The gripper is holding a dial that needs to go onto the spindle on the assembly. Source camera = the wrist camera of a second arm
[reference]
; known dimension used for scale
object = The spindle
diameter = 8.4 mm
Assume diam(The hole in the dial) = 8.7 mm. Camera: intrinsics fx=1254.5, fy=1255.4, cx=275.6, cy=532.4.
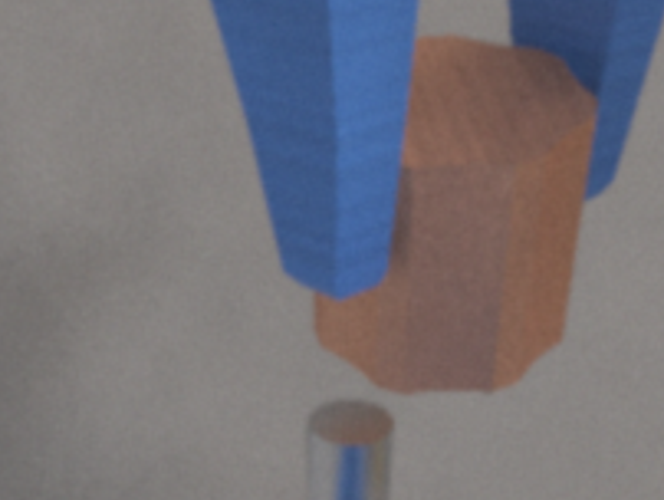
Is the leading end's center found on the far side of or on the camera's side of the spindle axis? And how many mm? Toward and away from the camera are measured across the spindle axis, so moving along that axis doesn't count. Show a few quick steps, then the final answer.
Leading end at [437, 321], spindle at [351, 422]
Gap along the axis ≈ 7.9 mm
Pushed straight on, it lands at [431, 391]
Its miss has a component of 35.0 px away from the camera
Scale that way ≈ 5.31 px/mm
Offset = 35.0 / 5.31 = 6.6 mm
Answer: Far side, 6.6 mm
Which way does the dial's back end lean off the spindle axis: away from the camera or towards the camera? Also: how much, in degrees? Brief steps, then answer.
If it were straight, the dial would be seen about 62° from end-on
It's seen about 54° from end-on
Its back end leans 62 - 54 = 8° towards the camera, so its leading end points away from the camera
Answer: Towards, 8°
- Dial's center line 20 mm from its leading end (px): [449, 128]
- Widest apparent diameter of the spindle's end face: 86 px
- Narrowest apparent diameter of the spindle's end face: 46 px
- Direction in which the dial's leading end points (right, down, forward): [0.04, 0.70, 0.71]
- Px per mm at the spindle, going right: 10.3
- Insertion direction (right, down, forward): [0.00, 0.80, 0.61]
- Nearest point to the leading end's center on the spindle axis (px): [354, 350]
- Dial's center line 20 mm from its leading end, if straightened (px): [455, 115]
